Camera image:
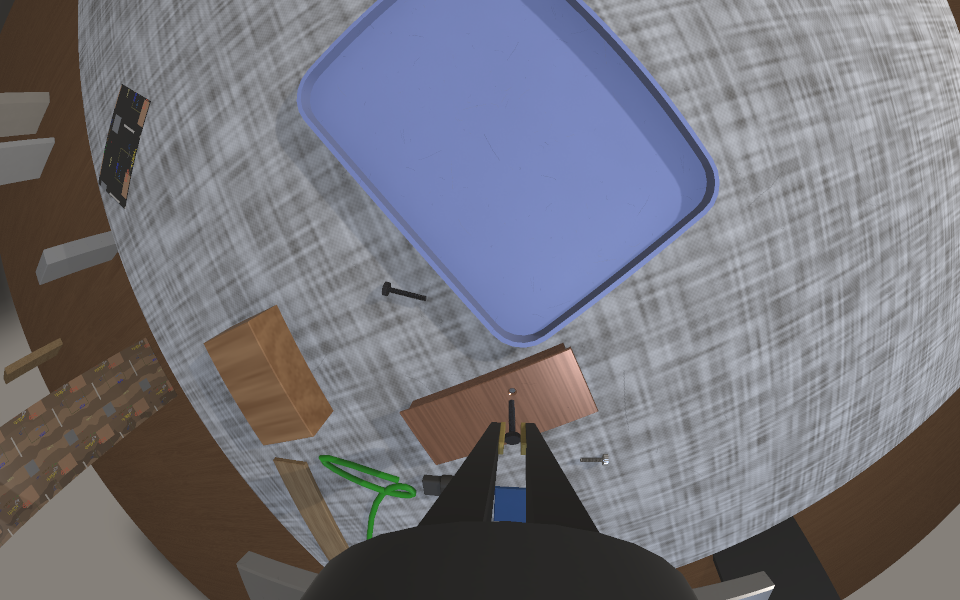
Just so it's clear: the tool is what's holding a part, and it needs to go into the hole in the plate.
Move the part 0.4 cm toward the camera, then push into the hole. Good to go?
Not yet. That move goes the wrong way. Tilt the part's back end 4 deg left and 16 deg toward the camera, pivoting on its tip. Shift the part 0.4 cm away from the camera. Then slide it straight in.

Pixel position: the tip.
(511, 401)

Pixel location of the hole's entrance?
(512, 391)

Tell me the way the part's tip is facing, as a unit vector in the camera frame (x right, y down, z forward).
[0.02, -0.55, 0.83]

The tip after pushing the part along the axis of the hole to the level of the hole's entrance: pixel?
(512, 385)

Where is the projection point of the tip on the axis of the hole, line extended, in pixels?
(511, 407)
